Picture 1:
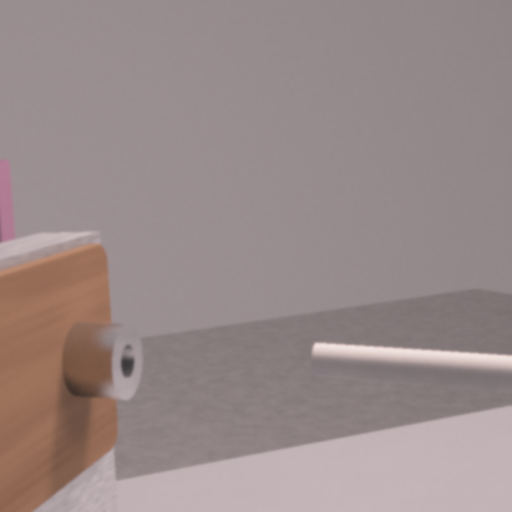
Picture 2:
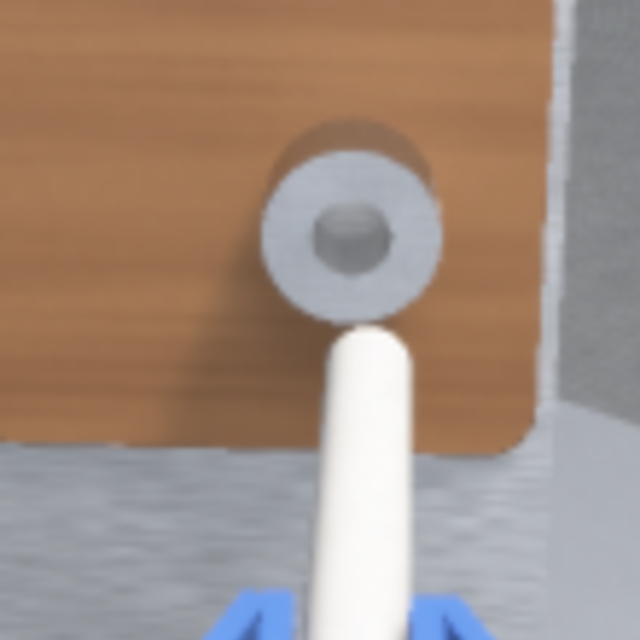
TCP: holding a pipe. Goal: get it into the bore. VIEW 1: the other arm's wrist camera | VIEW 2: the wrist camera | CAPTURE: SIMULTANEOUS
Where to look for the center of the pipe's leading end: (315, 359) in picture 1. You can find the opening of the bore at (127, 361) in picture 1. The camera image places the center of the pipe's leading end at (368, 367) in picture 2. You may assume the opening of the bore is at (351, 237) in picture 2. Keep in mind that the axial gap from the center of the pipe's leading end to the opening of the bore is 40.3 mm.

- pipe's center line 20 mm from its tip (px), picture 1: (425, 367)
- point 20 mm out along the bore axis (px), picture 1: (215, 366)
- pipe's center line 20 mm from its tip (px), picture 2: (363, 474)
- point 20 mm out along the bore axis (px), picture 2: (352, 308)
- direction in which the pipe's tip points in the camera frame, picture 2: [0.03, -0.22, 0.97]
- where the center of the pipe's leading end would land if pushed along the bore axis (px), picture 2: (364, 215)
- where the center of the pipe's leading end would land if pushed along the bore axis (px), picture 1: (129, 350)
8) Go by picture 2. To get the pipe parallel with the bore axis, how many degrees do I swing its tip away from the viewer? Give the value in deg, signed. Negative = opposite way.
+1
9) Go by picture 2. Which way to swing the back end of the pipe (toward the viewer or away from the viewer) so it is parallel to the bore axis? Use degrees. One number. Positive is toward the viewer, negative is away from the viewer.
+1
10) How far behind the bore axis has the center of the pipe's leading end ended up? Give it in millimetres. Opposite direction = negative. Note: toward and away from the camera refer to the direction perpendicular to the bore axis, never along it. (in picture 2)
-2.2
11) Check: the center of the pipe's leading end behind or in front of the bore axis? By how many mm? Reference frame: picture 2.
2.2 mm in front
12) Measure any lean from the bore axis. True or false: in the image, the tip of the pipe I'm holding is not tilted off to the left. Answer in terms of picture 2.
True
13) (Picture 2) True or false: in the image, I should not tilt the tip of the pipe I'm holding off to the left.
False
